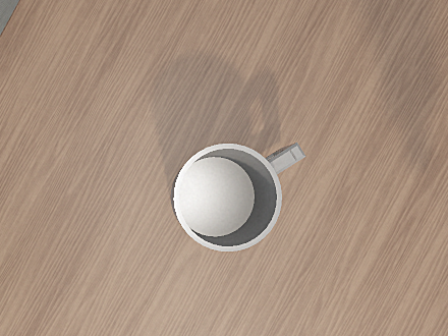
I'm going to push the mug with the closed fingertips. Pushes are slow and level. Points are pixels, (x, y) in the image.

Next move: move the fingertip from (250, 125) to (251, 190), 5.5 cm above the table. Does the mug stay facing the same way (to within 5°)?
No.

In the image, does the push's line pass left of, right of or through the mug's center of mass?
Right of it
